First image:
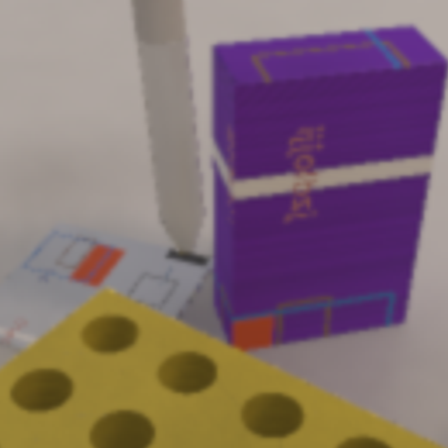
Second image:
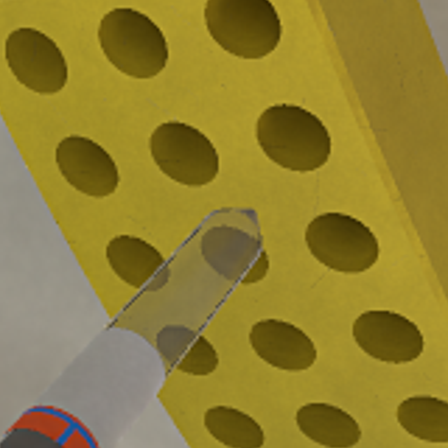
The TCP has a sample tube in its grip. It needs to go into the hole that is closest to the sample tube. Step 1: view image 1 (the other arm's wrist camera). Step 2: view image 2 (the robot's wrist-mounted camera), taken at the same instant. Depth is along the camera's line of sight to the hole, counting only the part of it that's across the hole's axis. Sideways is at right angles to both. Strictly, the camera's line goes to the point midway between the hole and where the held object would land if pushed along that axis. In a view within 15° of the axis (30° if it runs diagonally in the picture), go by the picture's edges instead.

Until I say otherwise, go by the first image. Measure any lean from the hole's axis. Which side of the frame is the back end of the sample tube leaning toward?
Left

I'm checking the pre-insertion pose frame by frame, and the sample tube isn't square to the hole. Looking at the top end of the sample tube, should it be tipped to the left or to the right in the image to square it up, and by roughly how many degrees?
To the right, about 4°

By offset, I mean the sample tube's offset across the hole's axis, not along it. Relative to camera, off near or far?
Far

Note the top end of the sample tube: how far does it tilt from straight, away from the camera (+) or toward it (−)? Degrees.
11°
